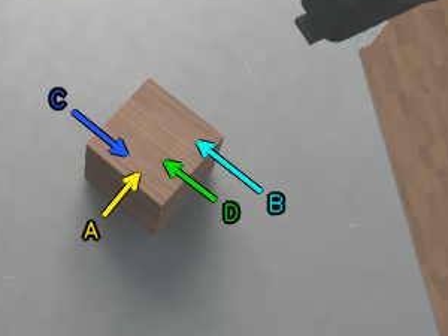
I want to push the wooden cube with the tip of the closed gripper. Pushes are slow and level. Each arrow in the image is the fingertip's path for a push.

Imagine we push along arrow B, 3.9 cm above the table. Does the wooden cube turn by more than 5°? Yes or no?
Yes
